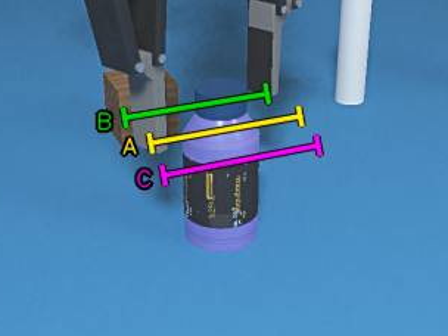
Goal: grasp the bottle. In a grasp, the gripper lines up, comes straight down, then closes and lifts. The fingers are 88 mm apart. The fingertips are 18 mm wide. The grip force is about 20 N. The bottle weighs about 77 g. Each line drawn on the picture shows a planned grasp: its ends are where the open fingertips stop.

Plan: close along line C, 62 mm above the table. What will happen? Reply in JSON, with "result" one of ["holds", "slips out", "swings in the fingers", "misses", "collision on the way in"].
{"result": "misses"}
